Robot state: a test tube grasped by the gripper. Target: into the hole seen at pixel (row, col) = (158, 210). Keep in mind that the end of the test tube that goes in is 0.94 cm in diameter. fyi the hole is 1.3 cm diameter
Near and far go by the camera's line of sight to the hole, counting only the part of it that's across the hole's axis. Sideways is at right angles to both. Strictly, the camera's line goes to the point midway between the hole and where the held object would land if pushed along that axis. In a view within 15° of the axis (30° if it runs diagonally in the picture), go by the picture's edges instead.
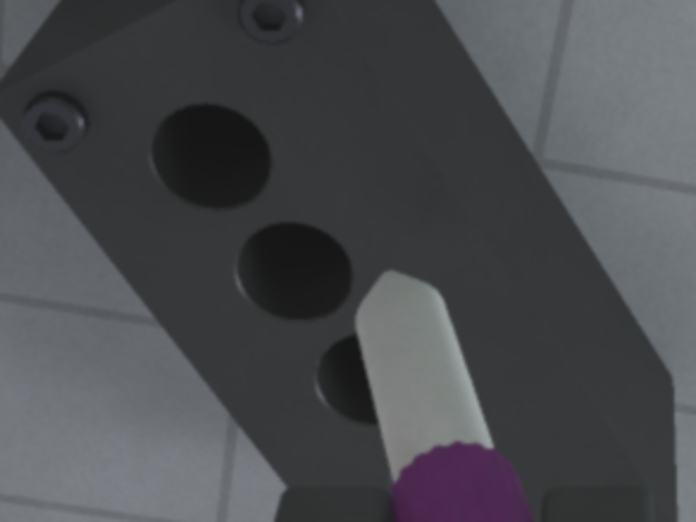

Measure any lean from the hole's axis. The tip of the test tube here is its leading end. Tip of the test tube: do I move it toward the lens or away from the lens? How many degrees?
Toward the lens, 9°
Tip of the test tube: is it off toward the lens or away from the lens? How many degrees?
Away from the lens, 9°
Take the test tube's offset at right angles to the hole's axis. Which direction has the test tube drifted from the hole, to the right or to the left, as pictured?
It has drifted to the right.
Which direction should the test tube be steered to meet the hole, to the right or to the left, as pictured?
It should be steered to the left.
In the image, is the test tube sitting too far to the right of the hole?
Yes
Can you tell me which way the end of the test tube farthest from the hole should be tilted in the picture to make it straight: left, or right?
Left
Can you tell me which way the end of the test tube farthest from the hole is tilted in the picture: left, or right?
Right
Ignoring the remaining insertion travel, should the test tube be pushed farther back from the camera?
No.
